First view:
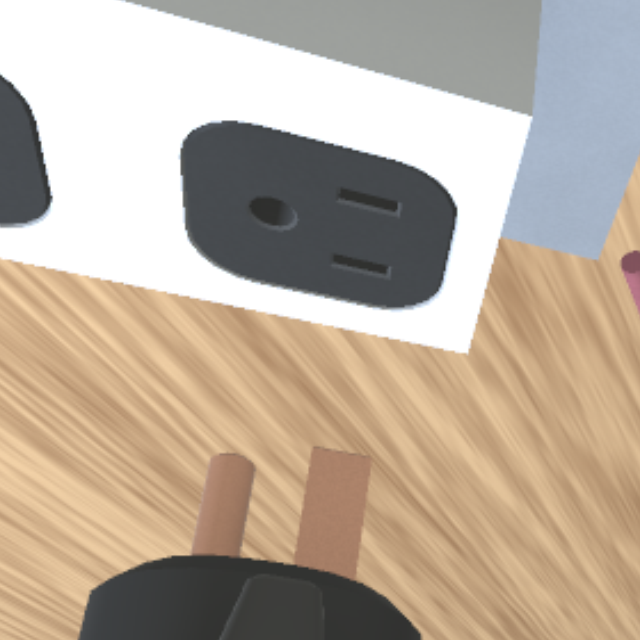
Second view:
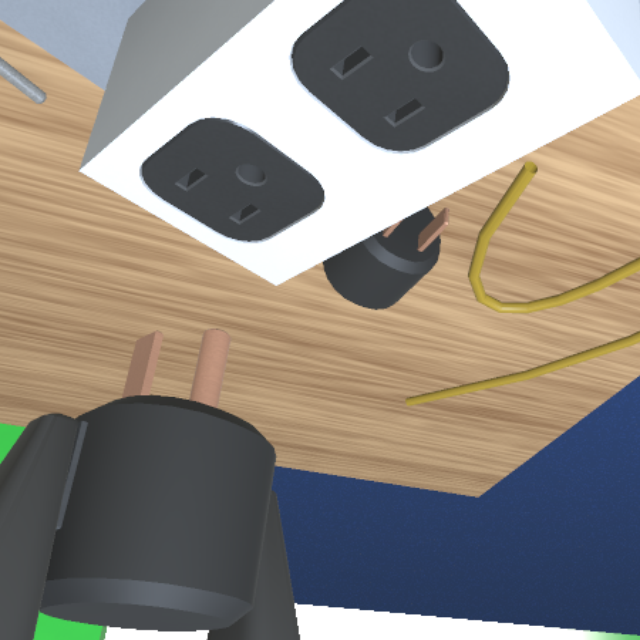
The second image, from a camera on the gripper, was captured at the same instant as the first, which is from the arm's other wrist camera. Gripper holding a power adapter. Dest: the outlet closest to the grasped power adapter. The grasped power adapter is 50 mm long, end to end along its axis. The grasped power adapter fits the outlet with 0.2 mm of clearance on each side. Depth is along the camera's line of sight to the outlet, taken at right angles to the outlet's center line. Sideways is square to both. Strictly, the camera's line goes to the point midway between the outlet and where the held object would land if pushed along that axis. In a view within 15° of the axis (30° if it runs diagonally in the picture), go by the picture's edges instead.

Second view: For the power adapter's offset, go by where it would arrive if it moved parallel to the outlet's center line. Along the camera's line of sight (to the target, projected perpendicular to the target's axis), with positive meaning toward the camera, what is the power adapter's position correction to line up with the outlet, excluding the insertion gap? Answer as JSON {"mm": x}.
{"mm": 0.9}
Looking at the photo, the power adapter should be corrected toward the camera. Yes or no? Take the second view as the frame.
Yes
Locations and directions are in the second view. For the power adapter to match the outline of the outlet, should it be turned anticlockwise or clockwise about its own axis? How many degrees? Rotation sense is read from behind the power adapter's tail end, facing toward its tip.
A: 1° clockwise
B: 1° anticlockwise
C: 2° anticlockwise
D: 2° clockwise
C
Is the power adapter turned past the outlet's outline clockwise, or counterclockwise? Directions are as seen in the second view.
clockwise
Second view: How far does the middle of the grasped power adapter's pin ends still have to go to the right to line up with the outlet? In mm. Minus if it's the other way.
0.5
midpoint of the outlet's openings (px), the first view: (321, 225)
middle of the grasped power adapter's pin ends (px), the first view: (289, 471)
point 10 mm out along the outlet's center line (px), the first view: (311, 288)
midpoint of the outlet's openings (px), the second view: (233, 187)
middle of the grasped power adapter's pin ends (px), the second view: (197, 342)
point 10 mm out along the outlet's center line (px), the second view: (225, 227)
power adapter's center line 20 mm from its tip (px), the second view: (176, 443)
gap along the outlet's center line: 35.9 mm
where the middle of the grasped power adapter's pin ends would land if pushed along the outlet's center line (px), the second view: (230, 189)
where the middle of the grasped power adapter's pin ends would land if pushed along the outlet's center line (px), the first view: (330, 227)
